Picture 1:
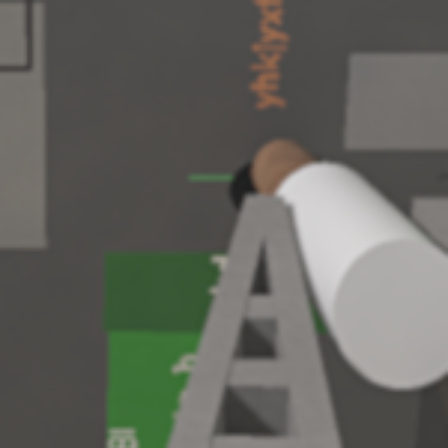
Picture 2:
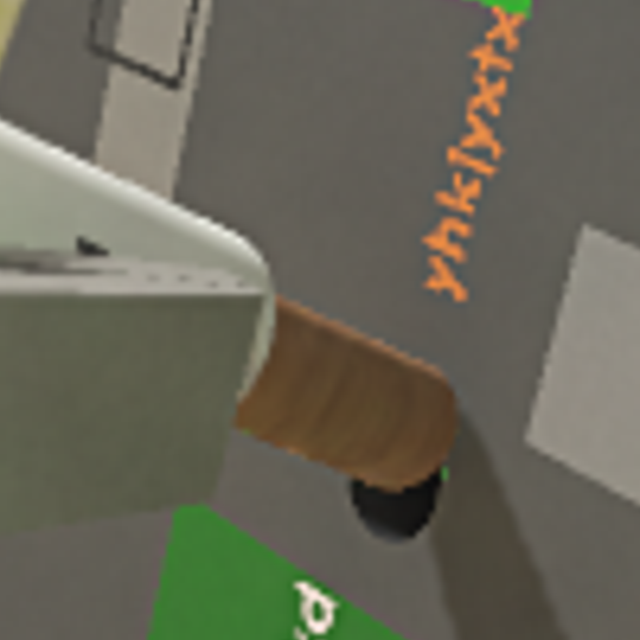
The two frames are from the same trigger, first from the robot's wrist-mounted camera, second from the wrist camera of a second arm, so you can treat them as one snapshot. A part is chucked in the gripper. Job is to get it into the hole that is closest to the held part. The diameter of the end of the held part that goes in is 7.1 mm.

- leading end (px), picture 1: (283, 171)
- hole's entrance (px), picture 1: (262, 190)
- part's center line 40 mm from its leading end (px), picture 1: (400, 309)
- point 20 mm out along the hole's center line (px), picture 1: (289, 313)
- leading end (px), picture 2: (406, 427)
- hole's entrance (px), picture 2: (392, 473)
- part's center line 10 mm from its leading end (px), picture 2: (292, 378)
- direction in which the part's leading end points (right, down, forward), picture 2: [0.70, 0.21, 0.68]
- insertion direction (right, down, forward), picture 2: [0.84, -0.06, 0.54]
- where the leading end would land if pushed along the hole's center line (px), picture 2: (430, 426)
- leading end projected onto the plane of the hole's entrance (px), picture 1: (281, 162)
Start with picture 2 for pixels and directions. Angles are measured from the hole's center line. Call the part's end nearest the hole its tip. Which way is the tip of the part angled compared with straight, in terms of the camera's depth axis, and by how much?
Away from the camera, 11.5°
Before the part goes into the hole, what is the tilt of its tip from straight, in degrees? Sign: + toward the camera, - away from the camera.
-11.5°
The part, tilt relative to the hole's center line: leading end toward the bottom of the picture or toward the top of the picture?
down
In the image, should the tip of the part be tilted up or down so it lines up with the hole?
up
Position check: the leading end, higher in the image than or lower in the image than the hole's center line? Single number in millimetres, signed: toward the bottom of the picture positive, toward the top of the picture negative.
-2.5
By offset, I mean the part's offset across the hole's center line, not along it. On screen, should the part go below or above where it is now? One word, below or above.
below
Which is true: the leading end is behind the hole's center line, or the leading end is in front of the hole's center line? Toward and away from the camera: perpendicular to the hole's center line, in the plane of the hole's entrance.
in front
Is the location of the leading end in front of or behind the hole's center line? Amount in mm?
in front, 3.2 mm
